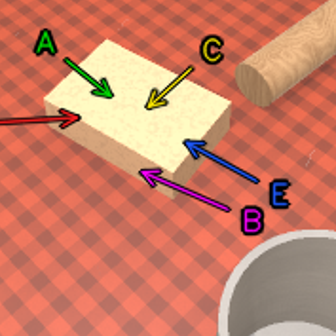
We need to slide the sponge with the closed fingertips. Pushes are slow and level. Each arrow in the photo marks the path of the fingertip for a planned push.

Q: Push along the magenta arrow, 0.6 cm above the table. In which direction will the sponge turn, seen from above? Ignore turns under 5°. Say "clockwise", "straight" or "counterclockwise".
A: clockwise
